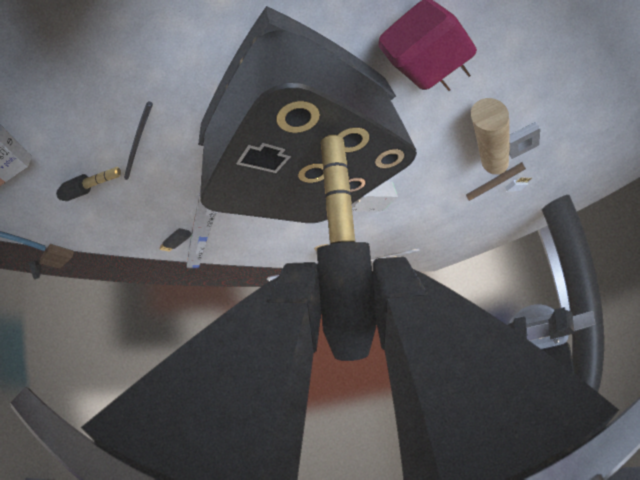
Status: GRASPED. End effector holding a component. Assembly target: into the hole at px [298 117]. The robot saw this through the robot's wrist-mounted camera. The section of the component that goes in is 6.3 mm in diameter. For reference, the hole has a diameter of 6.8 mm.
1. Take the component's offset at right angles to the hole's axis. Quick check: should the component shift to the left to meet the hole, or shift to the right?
It should shift to the left.
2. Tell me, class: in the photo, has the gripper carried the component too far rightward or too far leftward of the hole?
It has carried it too far rightward.
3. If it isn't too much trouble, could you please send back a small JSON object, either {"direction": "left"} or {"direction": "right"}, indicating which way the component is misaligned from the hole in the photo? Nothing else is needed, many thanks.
{"direction": "right"}
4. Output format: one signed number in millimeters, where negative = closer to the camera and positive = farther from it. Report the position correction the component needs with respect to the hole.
-9.4
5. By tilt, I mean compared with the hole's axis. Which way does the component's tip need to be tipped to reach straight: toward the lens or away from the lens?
Away from the lens, by 9°.
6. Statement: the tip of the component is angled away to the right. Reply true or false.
true
